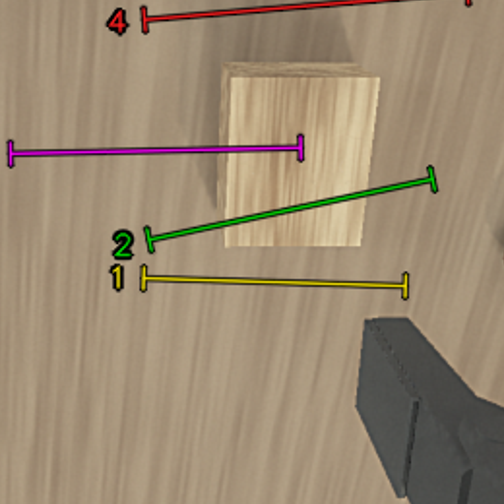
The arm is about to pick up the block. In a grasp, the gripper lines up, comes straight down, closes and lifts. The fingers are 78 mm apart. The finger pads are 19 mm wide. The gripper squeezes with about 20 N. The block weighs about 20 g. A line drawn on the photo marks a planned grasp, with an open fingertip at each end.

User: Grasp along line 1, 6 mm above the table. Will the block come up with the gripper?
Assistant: No.
